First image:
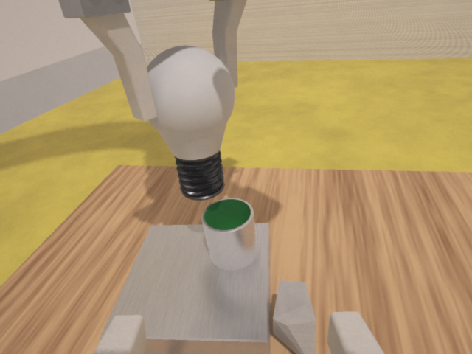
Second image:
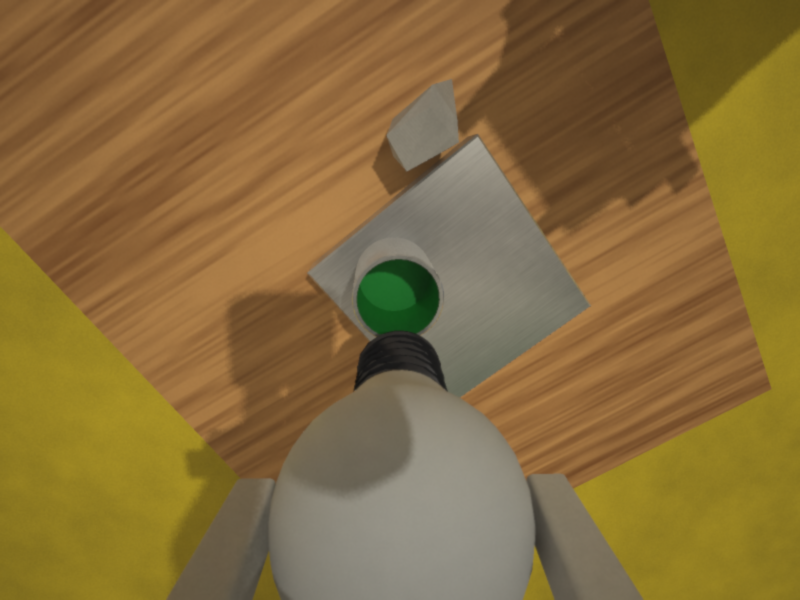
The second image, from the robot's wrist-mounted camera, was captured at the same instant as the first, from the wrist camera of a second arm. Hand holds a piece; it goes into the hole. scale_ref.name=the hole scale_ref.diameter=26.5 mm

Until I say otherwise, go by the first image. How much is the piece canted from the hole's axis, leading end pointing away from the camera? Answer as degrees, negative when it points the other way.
-2.0
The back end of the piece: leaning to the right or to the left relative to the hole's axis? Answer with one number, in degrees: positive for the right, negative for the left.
+2.5
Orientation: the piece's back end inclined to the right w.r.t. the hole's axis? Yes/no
yes
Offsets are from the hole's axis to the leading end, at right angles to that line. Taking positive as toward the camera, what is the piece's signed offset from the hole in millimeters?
-15.1 mm
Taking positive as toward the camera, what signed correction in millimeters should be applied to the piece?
+15.1 mm
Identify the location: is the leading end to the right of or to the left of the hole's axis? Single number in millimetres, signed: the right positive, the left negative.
-11.0
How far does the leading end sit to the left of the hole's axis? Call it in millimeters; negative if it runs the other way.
+11.0
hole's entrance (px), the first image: (227, 213)
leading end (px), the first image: (203, 188)
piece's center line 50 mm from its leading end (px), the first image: (189, 105)
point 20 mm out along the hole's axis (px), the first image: (222, 184)
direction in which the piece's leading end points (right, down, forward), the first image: [0.08, 0.85, 0.52]
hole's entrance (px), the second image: (398, 299)
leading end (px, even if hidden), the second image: (399, 366)
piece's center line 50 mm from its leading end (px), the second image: (401, 491)
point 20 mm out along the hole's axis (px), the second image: (402, 323)
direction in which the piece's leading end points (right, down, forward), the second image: [-0.01, -0.32, 0.95]
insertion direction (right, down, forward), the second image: [-0.06, -0.32, 0.95]
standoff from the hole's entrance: 9.5 mm
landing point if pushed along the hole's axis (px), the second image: (397, 353)
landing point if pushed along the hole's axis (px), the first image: (205, 201)
